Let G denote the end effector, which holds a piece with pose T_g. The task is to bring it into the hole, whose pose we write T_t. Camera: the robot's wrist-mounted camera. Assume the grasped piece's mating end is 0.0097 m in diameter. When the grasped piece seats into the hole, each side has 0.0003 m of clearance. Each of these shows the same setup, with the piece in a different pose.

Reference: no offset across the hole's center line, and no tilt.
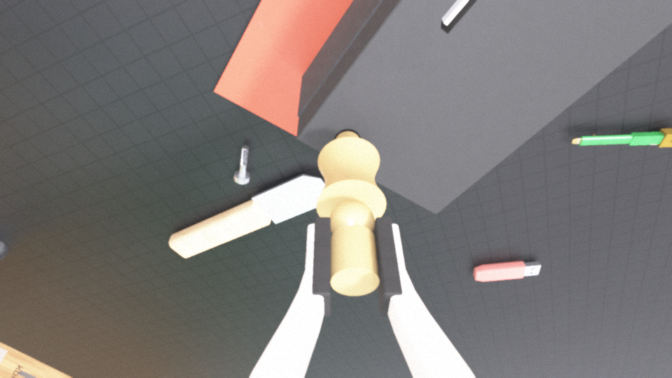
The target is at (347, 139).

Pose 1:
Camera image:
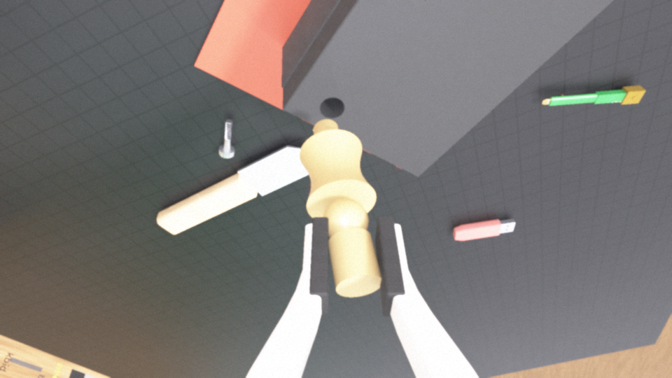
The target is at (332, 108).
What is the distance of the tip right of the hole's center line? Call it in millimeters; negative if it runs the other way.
-3.7

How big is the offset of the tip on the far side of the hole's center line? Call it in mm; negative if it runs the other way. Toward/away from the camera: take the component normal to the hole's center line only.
-1.6

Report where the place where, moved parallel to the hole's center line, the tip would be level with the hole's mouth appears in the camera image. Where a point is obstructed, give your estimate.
(323, 106)

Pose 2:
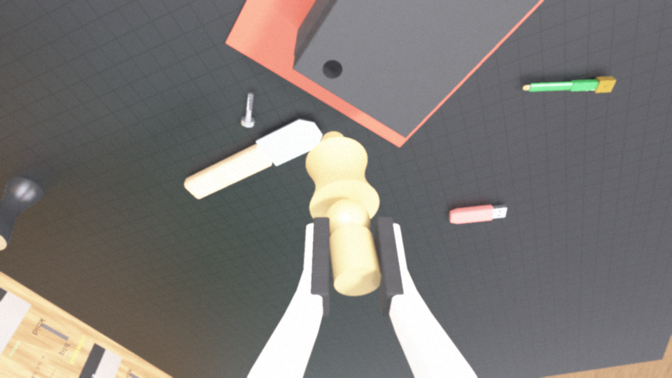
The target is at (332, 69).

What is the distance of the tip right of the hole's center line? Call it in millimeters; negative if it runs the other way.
0.0

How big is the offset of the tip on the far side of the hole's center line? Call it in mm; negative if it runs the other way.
0.1

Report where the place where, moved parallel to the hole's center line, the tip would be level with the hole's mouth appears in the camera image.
(332, 69)

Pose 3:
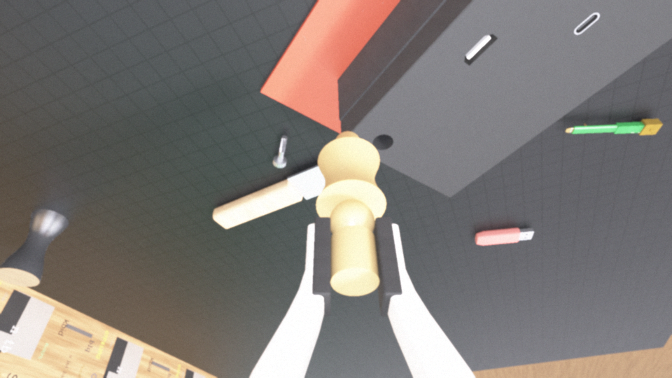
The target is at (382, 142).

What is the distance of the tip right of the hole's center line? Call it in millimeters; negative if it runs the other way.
-15.6

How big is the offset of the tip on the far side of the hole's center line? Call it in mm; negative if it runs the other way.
-28.9

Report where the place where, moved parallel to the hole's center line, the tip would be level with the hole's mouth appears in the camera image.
(345, 99)

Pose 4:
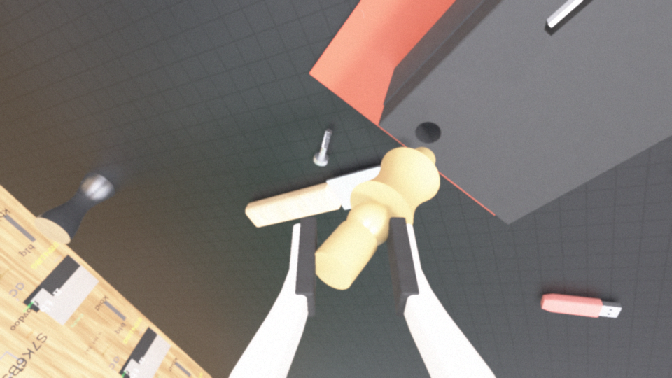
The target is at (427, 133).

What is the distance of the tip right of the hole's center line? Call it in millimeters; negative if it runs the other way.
-0.2

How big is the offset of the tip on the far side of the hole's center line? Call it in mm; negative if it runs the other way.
3.5

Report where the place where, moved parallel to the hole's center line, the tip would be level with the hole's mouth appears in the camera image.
(426, 140)

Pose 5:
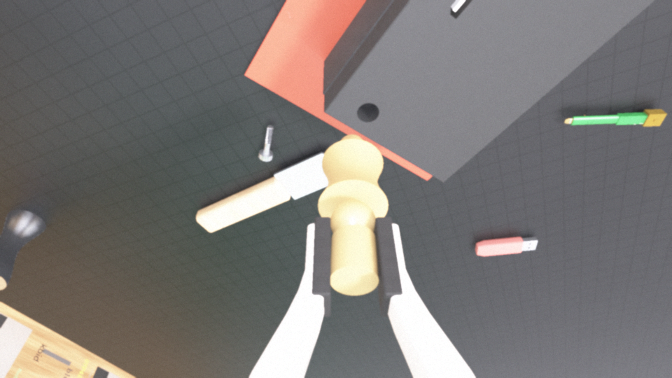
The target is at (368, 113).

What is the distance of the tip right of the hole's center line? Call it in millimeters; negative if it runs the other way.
-8.3

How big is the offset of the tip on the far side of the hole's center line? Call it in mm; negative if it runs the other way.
-5.1

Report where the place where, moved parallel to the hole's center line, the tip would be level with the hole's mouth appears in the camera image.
(349, 105)

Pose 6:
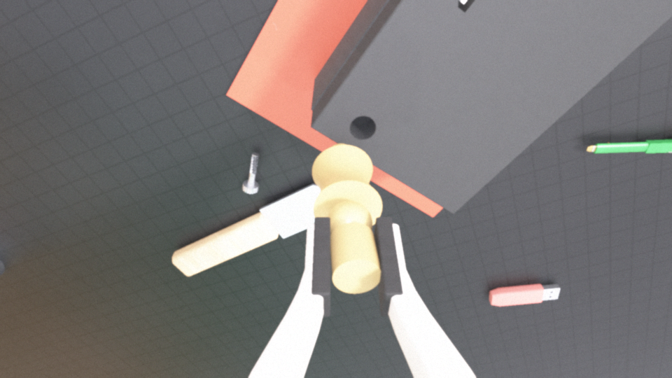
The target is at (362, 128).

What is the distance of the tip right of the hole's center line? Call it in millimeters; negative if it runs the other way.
-10.0

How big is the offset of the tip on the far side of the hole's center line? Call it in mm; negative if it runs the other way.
10.3

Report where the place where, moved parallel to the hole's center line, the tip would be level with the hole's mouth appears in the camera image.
(339, 152)
